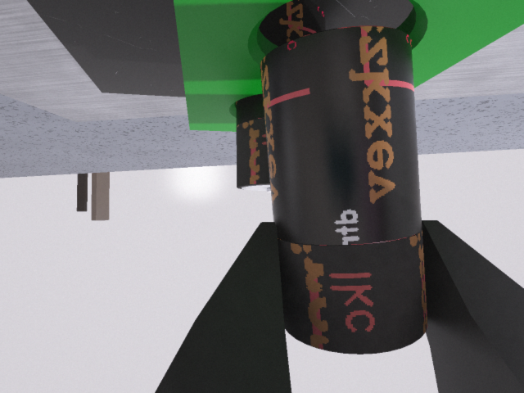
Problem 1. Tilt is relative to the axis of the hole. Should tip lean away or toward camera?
away
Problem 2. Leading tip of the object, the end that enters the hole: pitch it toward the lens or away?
Away
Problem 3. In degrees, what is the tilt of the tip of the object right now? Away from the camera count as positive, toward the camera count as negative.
-7°
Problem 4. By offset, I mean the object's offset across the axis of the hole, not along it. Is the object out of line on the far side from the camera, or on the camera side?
On the far side from the camera, 1.3 mm.
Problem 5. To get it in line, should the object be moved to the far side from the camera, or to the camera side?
To the camera side, 1.3 mm.
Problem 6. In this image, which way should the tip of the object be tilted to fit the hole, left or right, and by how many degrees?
Right, 3 degrees
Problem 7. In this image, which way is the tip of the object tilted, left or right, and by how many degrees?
Left, 3 degrees
